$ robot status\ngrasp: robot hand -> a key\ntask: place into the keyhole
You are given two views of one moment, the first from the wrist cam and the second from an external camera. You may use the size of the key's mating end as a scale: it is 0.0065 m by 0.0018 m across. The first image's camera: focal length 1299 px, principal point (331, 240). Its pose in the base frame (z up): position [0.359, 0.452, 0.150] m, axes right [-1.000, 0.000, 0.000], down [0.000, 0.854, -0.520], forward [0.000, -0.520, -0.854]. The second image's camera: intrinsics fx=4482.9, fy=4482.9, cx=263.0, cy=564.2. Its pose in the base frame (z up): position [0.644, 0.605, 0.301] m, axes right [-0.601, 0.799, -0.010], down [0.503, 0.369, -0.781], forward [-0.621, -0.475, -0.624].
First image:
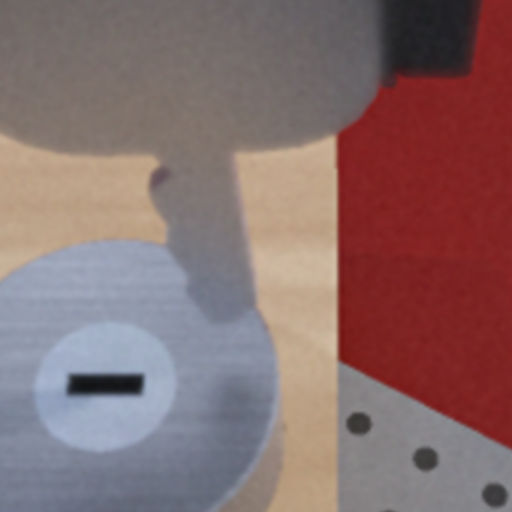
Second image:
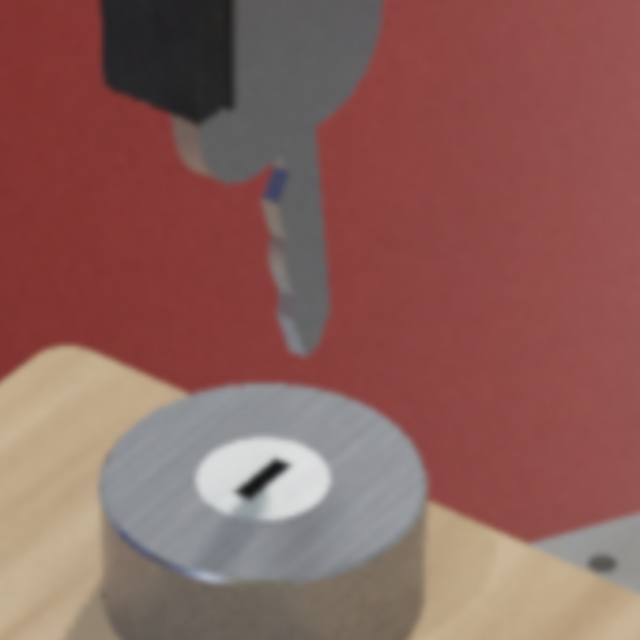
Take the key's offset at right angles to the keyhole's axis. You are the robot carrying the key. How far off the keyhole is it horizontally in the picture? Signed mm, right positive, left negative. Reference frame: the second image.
+4.0 mm
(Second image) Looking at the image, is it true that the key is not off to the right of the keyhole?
No
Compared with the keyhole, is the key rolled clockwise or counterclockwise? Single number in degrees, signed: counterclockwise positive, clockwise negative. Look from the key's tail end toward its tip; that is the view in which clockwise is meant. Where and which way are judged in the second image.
0
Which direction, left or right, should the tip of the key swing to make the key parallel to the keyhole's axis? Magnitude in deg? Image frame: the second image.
Left, 4 deg
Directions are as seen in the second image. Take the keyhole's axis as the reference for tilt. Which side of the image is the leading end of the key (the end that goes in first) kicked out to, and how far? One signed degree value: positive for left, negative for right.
-4°
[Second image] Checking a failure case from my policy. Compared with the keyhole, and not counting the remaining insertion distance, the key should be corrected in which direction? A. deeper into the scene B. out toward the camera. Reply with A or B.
B
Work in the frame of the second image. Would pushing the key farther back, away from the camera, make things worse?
Yes
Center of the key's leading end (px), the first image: (223, 313)
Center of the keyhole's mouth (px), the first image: (105, 385)
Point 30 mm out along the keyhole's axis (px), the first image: (40, 199)
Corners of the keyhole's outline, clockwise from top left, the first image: (68, 374), (145, 374), (143, 396), (65, 396)
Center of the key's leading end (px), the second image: (303, 348)
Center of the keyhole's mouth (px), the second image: (262, 479)
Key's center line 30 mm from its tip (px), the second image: (282, 82)
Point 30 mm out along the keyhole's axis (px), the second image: (259, 213)
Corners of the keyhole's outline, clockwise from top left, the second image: (231, 492), (275, 457), (294, 465), (250, 501)
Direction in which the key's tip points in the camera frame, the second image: [0.07, 0.77, 0.63]
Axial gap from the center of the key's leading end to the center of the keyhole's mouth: 7.4 mm
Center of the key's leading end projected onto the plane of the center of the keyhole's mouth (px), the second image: (304, 411)
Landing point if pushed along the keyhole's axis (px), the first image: (228, 352)
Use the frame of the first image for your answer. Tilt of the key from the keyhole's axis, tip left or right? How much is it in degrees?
Right, 2 deg
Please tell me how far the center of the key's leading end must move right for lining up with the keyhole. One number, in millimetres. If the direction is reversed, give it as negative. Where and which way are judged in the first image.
-11.3
